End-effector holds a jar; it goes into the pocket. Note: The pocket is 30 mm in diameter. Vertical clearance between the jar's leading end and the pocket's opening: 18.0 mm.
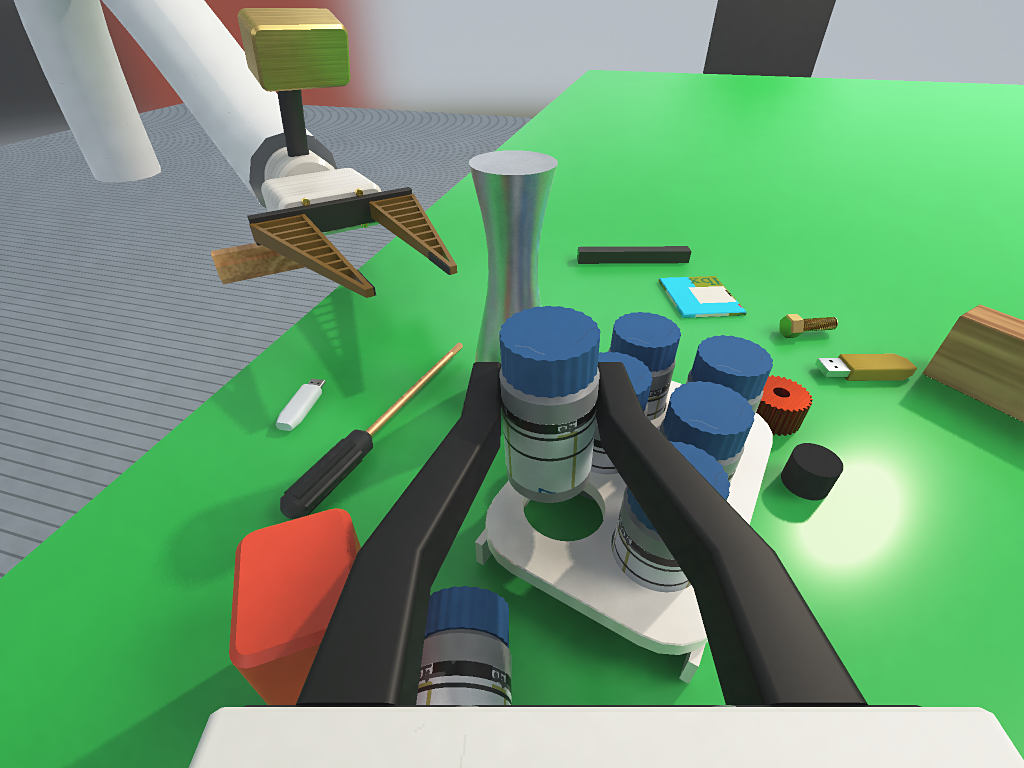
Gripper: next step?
Tilt the jar's tail end 2° to the right, pivoting on its bottom. Shift the jar 6.5 mm to the right and 0.9 mm away from the viewer. Then push it straight in.
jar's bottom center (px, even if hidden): (548,472)
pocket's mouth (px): (563,505)
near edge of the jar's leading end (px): (545,501)
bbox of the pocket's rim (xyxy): [523, 473, 605, 541]
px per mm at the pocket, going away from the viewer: 2.2
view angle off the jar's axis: 41°
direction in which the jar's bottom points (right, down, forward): [0.04, 0.78, 0.63]
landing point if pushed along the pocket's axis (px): (546,505)
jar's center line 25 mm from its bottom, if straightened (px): (551,418)
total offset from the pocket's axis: 6.5 mm
